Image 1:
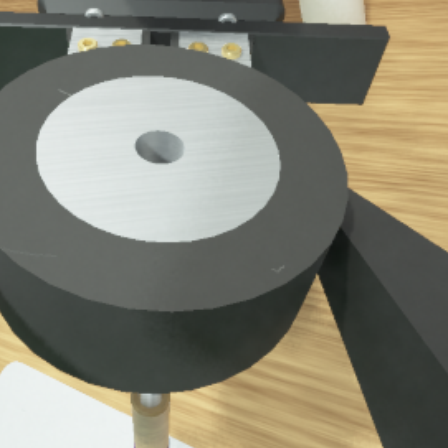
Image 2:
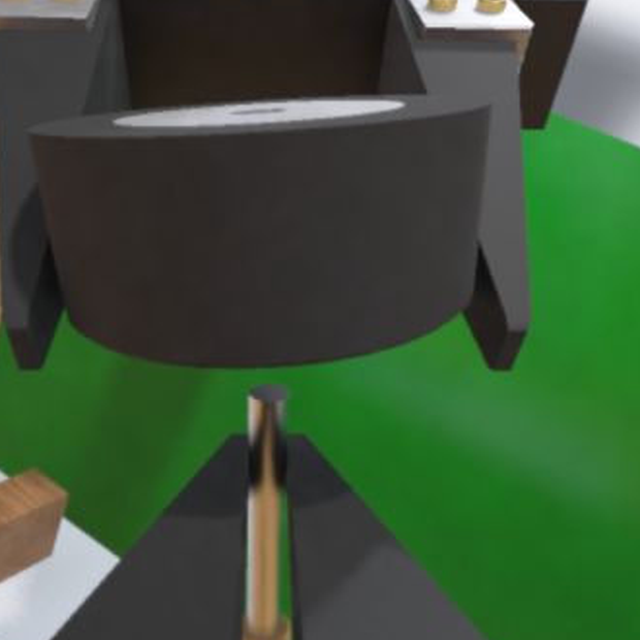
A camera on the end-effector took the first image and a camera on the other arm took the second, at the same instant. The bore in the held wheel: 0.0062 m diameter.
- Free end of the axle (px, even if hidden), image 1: (148, 292)
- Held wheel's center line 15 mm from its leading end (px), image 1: (157, 171)
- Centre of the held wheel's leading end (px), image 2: (268, 291)
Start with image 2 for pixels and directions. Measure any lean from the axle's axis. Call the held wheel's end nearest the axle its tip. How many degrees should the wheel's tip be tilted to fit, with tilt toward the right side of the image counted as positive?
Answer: -4.2°
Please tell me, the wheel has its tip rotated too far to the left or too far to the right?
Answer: Too far to the right.
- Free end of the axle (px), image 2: (269, 393)
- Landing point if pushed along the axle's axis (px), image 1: (150, 292)
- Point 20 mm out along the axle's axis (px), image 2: (272, 234)
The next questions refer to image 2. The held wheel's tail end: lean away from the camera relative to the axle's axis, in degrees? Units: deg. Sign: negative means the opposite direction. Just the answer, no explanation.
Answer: -0.4
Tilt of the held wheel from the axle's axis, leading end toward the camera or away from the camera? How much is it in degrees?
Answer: Away, 0.4 degrees
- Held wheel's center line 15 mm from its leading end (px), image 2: (260, 155)
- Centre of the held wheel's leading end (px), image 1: (150, 243)
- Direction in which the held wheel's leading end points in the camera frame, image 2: [0.05, 0.87, 0.49]
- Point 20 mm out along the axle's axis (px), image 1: (146, 213)
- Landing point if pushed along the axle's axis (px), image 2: (265, 392)
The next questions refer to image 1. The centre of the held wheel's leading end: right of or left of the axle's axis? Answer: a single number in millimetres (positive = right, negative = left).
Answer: 0
